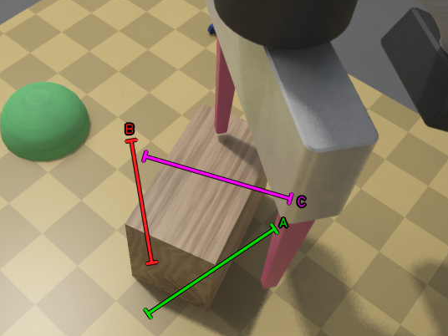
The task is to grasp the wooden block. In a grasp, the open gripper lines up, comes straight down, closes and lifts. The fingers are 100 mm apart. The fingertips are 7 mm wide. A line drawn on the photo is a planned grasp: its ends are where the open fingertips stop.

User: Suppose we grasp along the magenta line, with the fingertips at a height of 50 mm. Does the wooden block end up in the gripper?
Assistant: Yes
